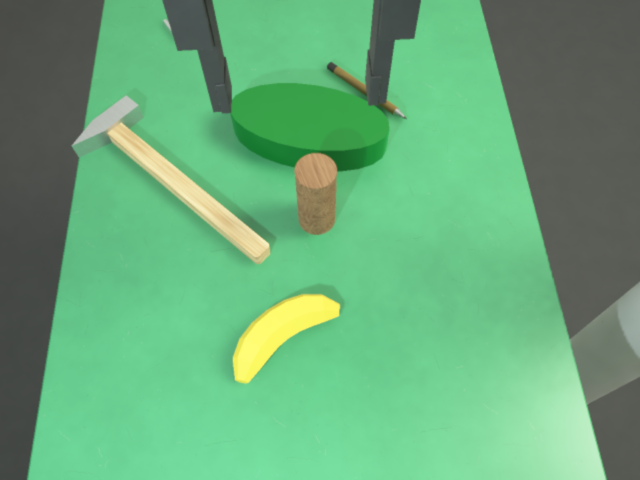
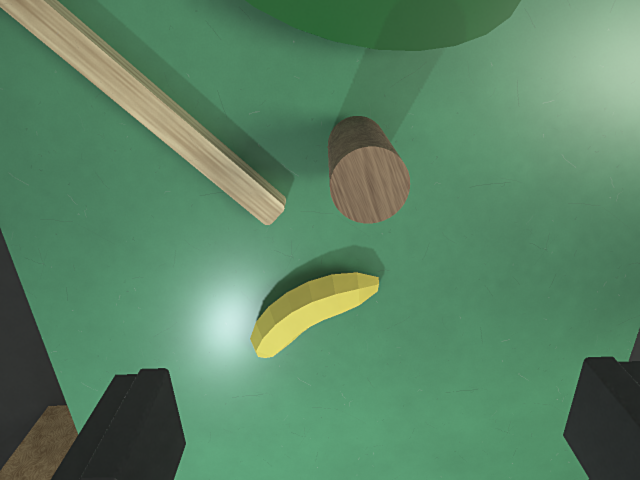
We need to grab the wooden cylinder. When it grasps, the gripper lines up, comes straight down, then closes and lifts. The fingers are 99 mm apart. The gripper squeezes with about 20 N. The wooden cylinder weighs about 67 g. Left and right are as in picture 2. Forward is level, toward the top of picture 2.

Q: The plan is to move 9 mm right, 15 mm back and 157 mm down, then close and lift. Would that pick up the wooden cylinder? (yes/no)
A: no

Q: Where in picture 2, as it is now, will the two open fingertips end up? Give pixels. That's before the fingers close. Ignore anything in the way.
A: [275, 222] and [442, 217]

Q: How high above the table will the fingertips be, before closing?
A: 57 mm

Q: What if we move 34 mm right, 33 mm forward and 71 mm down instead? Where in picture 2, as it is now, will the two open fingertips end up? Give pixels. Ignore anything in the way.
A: [315, 193] and [584, 184]

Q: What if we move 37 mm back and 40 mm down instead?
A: [224, 398] and [490, 391]
